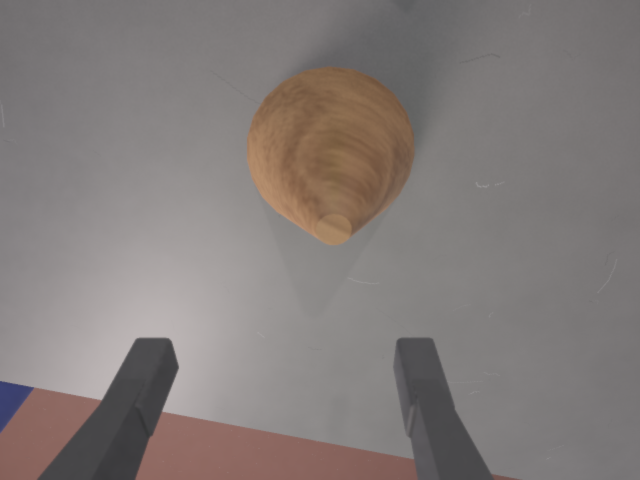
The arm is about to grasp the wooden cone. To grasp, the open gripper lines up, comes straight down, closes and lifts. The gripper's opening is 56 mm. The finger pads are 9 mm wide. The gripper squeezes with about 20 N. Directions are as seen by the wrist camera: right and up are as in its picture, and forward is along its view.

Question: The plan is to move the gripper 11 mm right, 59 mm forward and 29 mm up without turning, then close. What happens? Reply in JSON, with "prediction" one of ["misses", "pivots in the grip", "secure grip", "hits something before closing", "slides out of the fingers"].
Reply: {"prediction": "slides out of the fingers"}

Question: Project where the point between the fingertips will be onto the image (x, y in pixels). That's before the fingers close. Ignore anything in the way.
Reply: (324, 239)
